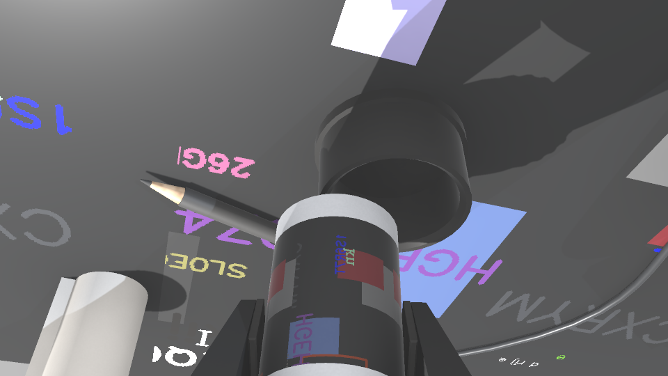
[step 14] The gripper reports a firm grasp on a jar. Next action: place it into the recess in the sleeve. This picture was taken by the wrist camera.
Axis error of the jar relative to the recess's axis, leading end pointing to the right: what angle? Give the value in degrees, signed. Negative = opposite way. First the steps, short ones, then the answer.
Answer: Leading end at (337, 229)
50 mm back along its center line: (332, 357)
If it were straight, that would be at (335, 358)
The difference has a component of 3.3 px to the left
At about 3.24 px/mm, that's 3.3 / 3.24 = 1.0 mm
Its tail end leans asin(1.0 / 50) = 1° that way, so its leading end points to the right
Answer: 1
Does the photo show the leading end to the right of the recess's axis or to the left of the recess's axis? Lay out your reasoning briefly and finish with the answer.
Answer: Leading end at (337, 229), recess at (394, 208)
Gap along the axis ≈ 4.8 mm
Pushed straight in, it lands at (337, 219)
Its miss has a component of 57.2 px to the left
Scale that way ≈ 2.74 px/mm
Offset = 57.2 / 2.74 = 20.9 mm
Answer: Left
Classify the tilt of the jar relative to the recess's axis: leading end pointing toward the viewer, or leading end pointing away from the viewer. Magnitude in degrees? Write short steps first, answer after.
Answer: Leading end at (337, 229)
50 mm back along its center line: (332, 357)
If it were straight, that would be at (335, 358)
The difference has a component of 1.0 px toward the viewer
At about 1.48 px/mm, that's 1.0 / 1.48 = 0.7 mm
Its tail end leans asin(0.7 / 50) = 1° that way, so its leading end points away from the viewer
Answer: 1° away
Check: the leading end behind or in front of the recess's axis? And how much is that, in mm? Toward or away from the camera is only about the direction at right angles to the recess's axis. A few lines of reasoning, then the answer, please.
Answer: Leading end at (337, 229), recess at (394, 208)
Gap along the axis ≈ 4.8 mm
Pushed straight in, it lands at (337, 219)
Its miss has a component of 9.6 px away from the viewer
Scale that way ≈ 1.73 px/mm
Offset = 9.6 / 1.73 = 5.5 mm
Answer: 5.5 mm behind
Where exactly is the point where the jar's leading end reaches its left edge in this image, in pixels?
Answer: (283, 230)
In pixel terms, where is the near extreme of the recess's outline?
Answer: (395, 162)
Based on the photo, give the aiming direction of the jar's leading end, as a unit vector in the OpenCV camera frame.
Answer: [0.03, -0.74, 0.67]
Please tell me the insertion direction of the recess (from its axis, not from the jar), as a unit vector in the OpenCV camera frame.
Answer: [0.01, -0.75, 0.67]
